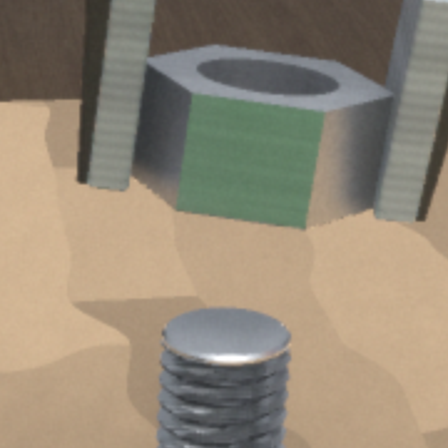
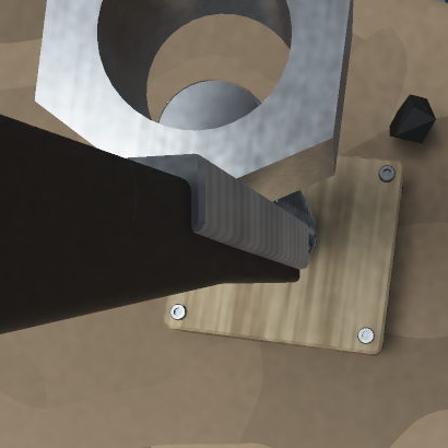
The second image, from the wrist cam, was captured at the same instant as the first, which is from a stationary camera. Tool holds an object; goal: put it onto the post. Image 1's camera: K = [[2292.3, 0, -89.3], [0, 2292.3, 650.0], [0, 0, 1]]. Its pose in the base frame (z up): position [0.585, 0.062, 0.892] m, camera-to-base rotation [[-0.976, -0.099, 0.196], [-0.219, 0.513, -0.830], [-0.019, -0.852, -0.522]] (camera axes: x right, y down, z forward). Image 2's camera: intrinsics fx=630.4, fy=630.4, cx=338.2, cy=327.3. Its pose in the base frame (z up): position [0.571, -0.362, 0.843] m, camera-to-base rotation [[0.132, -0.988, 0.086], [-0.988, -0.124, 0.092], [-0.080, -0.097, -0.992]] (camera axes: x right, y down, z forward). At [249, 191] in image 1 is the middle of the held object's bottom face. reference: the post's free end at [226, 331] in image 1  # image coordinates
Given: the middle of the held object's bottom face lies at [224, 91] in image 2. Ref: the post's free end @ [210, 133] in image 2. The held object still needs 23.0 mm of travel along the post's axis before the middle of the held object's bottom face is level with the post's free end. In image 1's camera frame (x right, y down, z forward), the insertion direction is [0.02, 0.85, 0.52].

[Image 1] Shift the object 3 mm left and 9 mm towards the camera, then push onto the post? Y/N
No. Tilt the object's back end 6° left and 5° towards the camera, pivoting on its bottom. Then make that move, and guide it straight on.
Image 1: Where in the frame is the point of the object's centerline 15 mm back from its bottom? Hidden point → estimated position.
[262, 107]
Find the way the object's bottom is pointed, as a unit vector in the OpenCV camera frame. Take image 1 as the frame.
[-0.09, 0.88, 0.46]
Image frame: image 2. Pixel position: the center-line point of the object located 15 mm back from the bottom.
[203, 51]
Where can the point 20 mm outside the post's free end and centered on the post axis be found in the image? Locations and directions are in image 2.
[176, 84]
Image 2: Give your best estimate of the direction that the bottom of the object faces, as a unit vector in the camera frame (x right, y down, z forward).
[0.01, -0.01, 1.00]
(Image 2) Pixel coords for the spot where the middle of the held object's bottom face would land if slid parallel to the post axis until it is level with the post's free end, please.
[254, 146]
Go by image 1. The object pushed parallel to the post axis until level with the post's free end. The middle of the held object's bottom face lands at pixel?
[241, 311]
